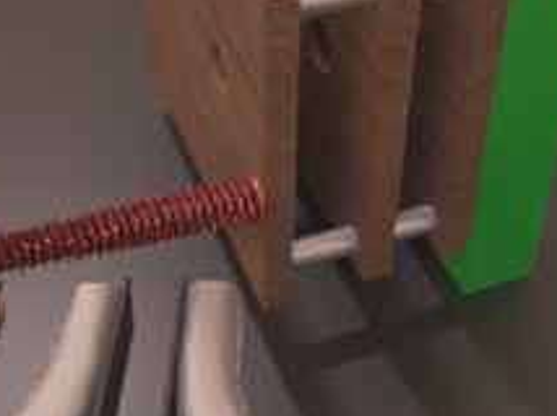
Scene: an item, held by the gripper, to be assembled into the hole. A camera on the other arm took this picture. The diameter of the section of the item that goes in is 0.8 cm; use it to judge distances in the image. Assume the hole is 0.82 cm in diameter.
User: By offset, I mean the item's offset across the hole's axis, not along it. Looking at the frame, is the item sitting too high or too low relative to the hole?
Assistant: Too low

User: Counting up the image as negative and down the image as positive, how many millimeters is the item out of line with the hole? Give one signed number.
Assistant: +22.6 mm

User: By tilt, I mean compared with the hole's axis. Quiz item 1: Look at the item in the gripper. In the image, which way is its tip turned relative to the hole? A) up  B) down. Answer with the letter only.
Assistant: B

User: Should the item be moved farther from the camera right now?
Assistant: Yes

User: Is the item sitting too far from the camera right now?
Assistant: No

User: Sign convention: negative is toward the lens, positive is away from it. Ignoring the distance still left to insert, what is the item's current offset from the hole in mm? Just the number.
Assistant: -9.3
